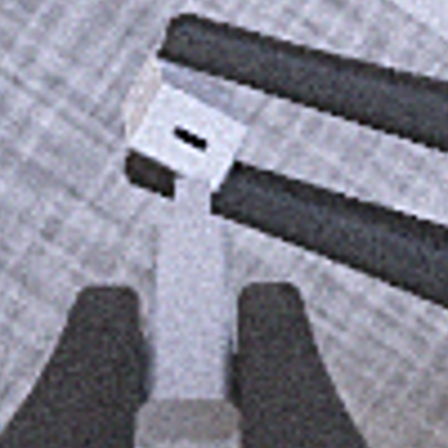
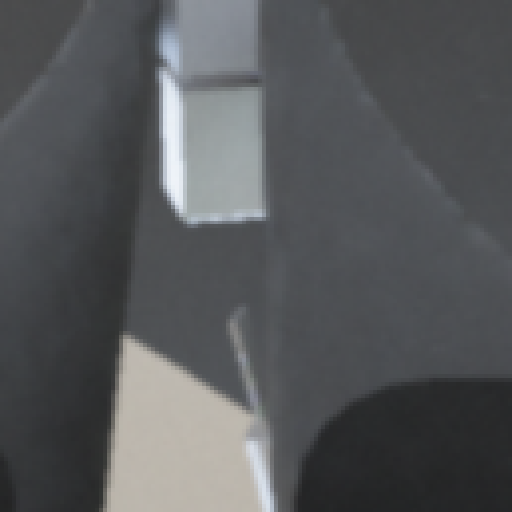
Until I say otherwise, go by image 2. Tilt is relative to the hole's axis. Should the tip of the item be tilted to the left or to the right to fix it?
The tip should be tilted to the right.

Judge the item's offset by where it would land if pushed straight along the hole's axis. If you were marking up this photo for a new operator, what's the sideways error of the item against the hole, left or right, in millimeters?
Right, 1.9 mm
